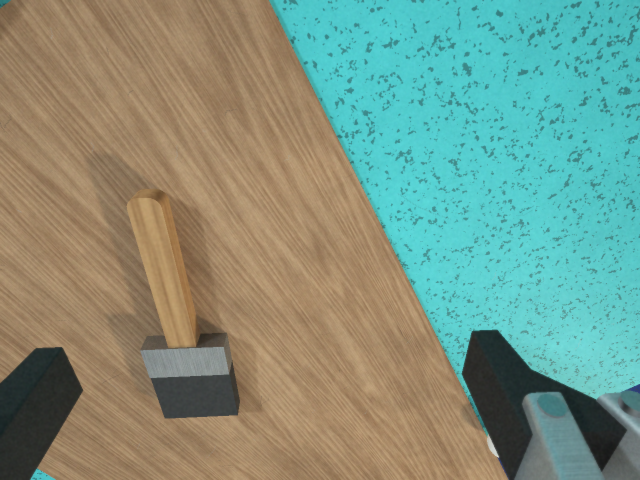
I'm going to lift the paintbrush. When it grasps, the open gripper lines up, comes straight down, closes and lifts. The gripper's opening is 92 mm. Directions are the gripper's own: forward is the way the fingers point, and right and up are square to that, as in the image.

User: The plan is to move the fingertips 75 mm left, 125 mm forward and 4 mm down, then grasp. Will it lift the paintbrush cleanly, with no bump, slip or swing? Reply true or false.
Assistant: false
